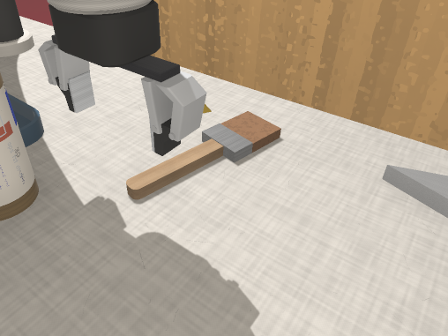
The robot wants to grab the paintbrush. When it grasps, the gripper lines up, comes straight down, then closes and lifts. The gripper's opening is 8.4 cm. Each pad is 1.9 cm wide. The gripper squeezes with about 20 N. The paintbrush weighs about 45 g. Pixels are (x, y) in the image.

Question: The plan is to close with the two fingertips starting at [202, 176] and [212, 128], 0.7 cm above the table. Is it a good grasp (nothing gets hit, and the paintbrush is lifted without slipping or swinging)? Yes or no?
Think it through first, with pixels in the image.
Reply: Way in: a finger hits the paintbrush at [217, 124].
Answer: No
